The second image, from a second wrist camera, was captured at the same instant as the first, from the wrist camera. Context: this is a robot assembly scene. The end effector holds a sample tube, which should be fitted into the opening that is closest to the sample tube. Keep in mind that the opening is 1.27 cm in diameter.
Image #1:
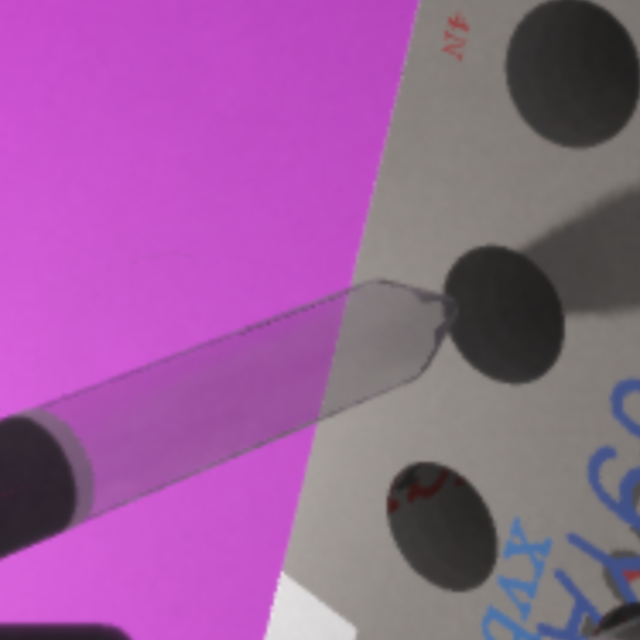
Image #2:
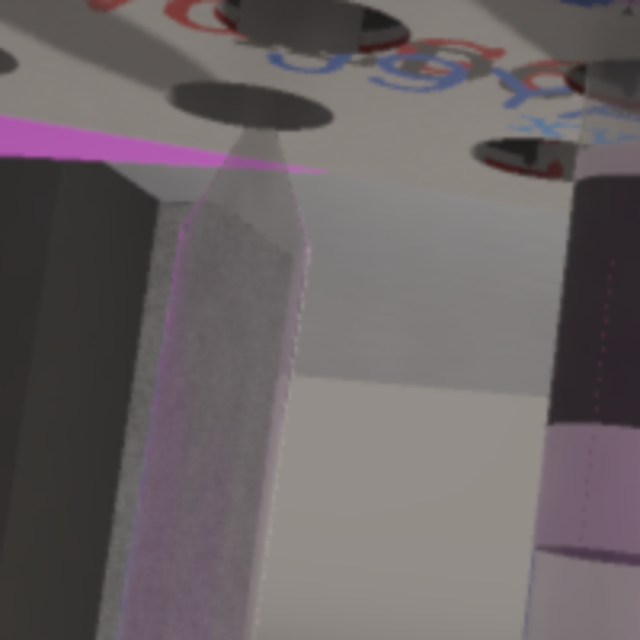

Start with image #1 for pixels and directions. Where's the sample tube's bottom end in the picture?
(446, 307)

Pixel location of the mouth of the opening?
(501, 315)

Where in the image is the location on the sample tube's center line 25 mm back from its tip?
(266, 380)

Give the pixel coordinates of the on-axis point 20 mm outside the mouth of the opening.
(339, 368)

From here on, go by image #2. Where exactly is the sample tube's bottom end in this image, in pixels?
(261, 130)

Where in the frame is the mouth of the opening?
(248, 106)

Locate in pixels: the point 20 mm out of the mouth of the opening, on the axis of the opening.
(211, 375)

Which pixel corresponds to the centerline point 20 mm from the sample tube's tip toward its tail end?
(223, 385)

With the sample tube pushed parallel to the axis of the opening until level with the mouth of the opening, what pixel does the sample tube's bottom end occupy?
(261, 127)

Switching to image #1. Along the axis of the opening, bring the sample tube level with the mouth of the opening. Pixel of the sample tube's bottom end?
(448, 307)

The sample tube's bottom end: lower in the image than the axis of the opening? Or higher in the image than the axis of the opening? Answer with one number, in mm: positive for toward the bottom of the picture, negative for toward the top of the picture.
-2.2

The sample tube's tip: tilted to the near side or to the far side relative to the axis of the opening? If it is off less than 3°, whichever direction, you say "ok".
far side

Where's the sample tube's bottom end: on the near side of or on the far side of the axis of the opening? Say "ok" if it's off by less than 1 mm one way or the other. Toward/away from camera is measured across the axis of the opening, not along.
far side

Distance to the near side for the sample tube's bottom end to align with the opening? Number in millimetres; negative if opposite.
5.2

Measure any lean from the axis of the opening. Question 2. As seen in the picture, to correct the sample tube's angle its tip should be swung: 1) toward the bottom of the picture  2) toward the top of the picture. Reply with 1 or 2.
1

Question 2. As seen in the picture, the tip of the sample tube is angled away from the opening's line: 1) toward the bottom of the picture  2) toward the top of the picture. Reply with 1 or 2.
2

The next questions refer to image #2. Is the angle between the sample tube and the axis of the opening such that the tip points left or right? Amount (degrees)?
right, 0.6°
